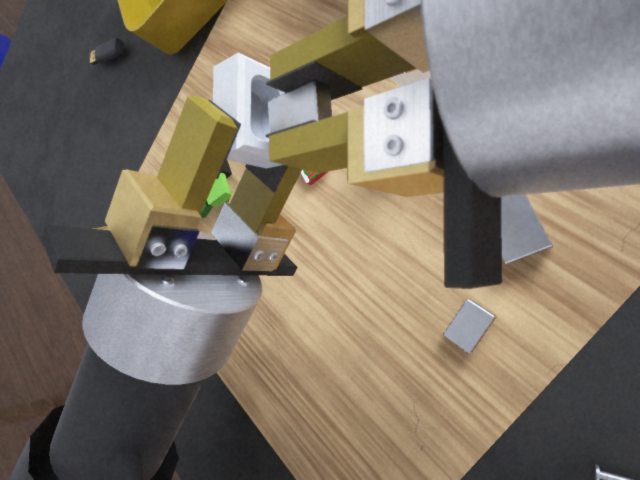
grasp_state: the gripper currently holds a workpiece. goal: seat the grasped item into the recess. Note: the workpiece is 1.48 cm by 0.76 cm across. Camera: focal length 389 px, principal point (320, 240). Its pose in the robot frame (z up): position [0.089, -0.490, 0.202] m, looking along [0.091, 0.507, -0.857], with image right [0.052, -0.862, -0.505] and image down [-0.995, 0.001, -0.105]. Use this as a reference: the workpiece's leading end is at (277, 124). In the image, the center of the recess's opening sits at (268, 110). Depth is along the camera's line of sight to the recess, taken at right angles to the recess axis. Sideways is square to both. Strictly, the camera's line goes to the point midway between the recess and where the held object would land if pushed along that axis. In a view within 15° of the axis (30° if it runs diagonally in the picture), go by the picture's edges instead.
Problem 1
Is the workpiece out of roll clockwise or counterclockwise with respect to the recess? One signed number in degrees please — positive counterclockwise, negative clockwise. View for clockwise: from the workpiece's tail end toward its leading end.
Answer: 4
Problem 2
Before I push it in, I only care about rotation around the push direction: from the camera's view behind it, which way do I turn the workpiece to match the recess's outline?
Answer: Clockwise
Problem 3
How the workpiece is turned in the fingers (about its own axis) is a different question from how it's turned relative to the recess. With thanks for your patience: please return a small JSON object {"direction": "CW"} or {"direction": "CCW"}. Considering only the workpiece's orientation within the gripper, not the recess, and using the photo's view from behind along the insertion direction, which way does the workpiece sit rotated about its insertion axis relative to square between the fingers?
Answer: {"direction": "CCW"}
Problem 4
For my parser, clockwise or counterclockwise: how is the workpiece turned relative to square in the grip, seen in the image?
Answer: counterclockwise
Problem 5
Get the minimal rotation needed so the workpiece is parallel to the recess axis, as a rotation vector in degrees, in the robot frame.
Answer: [0, 0, -2]
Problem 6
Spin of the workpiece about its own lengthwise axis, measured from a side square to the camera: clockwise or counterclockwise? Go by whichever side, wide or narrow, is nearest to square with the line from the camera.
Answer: Clockwise
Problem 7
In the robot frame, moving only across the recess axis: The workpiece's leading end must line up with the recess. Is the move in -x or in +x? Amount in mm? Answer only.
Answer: +x, 6.1 mm
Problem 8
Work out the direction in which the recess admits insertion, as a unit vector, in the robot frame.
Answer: [0.00, 0.98, -0.20]
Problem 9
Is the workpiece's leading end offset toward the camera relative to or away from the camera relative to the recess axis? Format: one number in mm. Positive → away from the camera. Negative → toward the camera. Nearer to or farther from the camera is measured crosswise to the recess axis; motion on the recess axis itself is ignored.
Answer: -3.3
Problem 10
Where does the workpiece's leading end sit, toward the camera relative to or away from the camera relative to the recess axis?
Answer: Toward
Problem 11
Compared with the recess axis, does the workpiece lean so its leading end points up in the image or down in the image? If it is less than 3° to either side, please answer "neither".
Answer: neither
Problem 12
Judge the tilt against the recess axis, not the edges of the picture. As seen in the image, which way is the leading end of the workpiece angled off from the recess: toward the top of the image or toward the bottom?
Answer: bottom
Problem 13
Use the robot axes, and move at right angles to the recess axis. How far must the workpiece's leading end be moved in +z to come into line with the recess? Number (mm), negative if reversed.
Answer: 0.1
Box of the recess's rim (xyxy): [252, 78, 282, 141]
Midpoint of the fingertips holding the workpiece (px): (291, 119)
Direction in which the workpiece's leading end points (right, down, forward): [-0.74, 0.06, 0.67]
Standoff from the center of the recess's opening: 5.0 mm
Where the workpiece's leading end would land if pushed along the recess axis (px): (267, 127)
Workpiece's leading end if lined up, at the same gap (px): (278, 106)
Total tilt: 2°
